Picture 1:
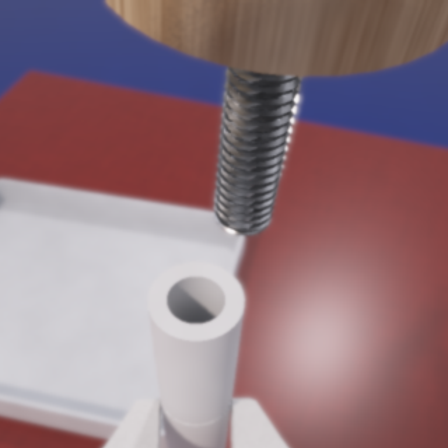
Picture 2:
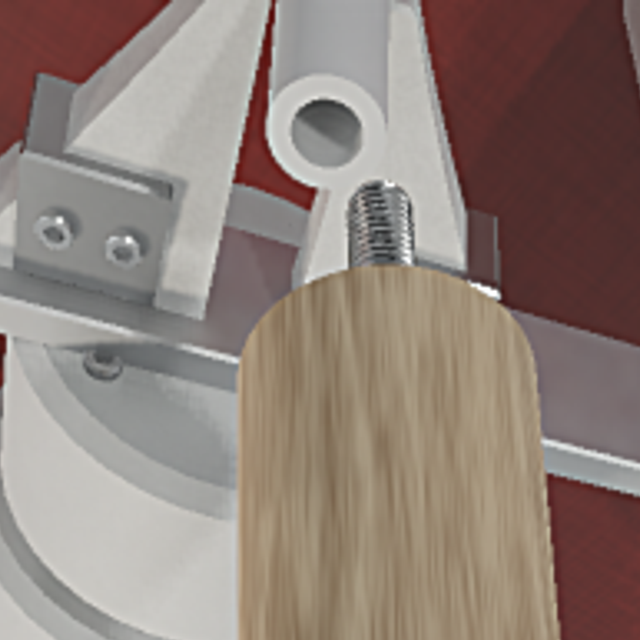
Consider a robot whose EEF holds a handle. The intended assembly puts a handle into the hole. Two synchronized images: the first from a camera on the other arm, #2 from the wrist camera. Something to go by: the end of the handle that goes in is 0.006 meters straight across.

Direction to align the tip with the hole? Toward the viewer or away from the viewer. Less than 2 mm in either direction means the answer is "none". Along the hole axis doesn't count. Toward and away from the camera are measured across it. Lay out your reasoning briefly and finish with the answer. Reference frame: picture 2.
Picture 2: tip at (379, 208), hole at (327, 134)
Picture 1: tip at (242, 215), hole at (195, 299)
Let g be the gap along the axis, d the offset away from picture 2's camera, and s the offset to the right in picture 2
s ≈ 5.0 mm
In picture 2 it looks 5.2 mm out along the axis: 0.58 g + 0.82 d - 0.03 s = 5.2
In picture 1 it looks 8.3 mm out along the axis: 0.59 g - 0.78 d + 0.19 s = 8.3
Solving: g = 10.9 mm, d = -1.2 mm
So: none

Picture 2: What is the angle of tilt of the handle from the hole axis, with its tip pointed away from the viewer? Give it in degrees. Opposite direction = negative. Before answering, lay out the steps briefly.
Tip at (379, 208)
30 mm back along its center line: (390, 466)
If it were straight, that would be at (374, 467)
The difference has a component of 1.2 px toward the viewer
At about 8.96 px/mm, that's 1.2 / 8.96 = 0.1 mm
Its back end leans asin(0.1 / 30) = 0° that way
So: 0

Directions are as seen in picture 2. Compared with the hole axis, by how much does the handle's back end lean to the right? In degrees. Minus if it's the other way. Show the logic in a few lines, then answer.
Tip at (379, 208)
30 mm back along its center line: (390, 466)
If it were straight, that would be at (374, 467)
The difference has a component of 16.7 px to the right
At about 12.46 px/mm, that's 16.7 / 12.46 = 1.3 mm
Its back end leans asin(1.3 / 30) = 2° that way, so its tip points to the left
So: +2
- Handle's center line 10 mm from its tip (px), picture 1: (256, 127)
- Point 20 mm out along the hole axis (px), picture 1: (195, 155)
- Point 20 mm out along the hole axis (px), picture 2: (319, 287)
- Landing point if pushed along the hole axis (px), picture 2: (381, 127)
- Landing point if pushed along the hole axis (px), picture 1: (235, 283)
